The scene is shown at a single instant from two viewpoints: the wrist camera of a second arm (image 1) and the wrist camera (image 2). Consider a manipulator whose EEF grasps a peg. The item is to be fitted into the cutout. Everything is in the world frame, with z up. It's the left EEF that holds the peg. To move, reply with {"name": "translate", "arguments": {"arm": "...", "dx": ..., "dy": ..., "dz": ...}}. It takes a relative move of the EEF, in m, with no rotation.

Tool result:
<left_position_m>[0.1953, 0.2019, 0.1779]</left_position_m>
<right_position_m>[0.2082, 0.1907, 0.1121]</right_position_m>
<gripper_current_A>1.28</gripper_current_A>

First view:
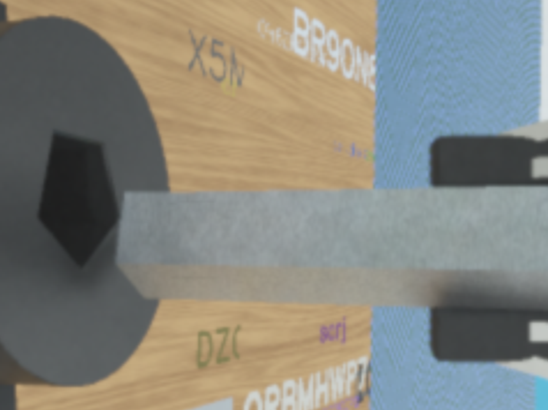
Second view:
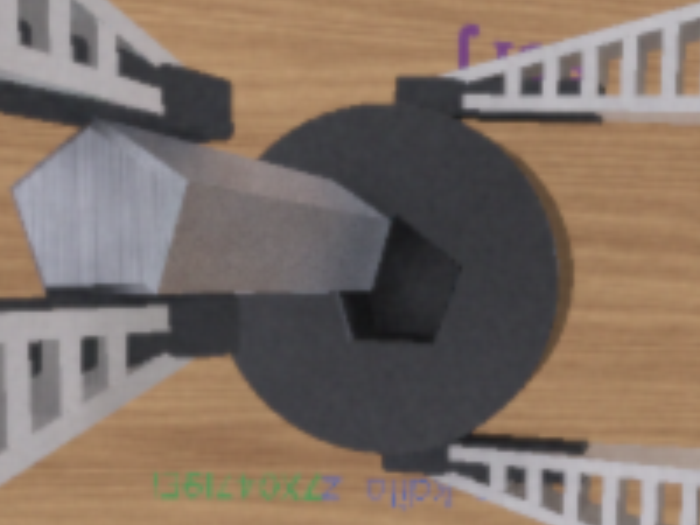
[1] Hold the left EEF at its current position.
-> {"name": "translate", "arguments": {"arm": "left", "dx": 0.0000, "dy": 0.0000, "dz": 0.0000}}
